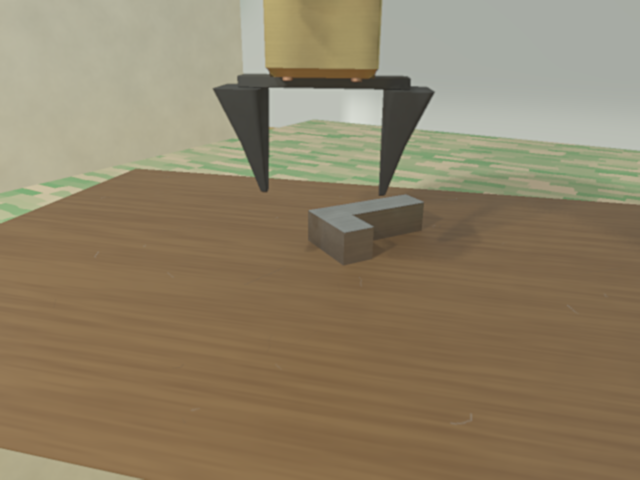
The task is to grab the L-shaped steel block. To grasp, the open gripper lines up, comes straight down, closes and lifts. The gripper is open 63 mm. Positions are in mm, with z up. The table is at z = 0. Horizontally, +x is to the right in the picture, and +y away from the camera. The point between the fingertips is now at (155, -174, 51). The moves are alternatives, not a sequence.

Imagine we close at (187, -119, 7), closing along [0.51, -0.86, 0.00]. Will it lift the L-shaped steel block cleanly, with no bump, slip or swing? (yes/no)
yes

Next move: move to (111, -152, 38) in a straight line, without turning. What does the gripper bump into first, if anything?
Nothing

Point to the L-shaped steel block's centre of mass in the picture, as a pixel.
(362, 225)
